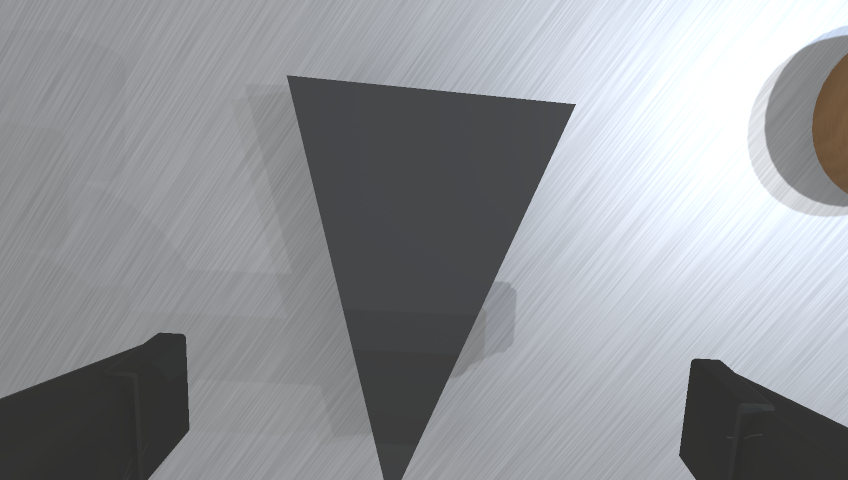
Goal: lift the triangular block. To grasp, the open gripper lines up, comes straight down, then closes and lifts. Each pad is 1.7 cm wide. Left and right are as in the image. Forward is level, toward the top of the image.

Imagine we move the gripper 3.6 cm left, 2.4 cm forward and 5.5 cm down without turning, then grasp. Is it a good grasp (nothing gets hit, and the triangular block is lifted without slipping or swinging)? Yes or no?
No
